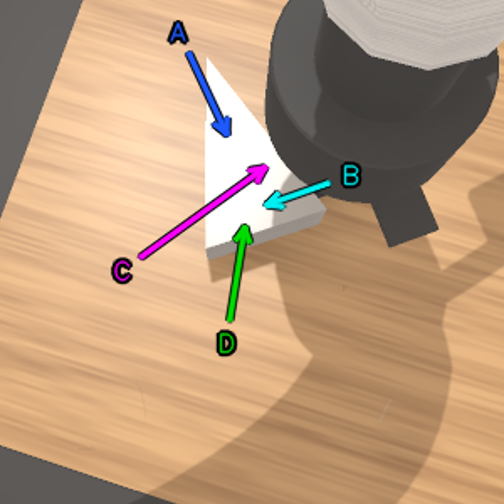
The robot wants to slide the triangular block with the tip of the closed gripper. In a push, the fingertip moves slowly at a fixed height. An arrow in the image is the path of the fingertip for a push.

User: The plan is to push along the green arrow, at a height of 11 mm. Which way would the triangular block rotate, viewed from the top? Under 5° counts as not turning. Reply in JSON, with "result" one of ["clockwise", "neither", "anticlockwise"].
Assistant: {"result": "neither"}
